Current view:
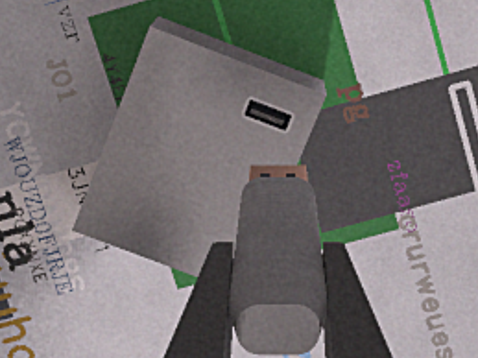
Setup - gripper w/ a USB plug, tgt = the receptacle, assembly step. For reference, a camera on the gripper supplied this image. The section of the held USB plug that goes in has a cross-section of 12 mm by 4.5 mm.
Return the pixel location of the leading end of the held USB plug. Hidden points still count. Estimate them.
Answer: (278, 174)
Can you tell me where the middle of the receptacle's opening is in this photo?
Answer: (268, 115)
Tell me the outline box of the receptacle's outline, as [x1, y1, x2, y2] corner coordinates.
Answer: [243, 98, 292, 131]
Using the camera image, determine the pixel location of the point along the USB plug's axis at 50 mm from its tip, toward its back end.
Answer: (278, 313)
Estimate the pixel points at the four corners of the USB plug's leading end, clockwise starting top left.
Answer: (249, 164), (306, 164), (306, 184), (250, 184)
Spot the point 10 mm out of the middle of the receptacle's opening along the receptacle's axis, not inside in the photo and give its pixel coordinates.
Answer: (267, 127)
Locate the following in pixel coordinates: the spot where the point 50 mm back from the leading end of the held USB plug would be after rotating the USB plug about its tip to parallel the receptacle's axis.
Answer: (277, 314)
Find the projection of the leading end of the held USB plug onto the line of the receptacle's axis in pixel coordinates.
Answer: (265, 181)
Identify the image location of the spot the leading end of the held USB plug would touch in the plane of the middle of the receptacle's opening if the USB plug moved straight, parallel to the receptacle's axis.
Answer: (278, 109)
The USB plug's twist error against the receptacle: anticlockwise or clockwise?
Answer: The twist error is anticlockwise.
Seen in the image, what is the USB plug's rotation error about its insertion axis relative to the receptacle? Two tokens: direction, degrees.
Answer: anticlockwise 22
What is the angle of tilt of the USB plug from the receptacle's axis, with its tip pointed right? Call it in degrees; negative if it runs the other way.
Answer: 0
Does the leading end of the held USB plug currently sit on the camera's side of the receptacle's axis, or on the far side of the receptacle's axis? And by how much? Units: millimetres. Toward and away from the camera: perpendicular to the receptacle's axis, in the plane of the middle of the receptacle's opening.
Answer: Camera's side, 1.6 mm
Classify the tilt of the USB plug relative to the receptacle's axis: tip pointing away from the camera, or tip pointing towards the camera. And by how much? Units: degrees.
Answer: 0°
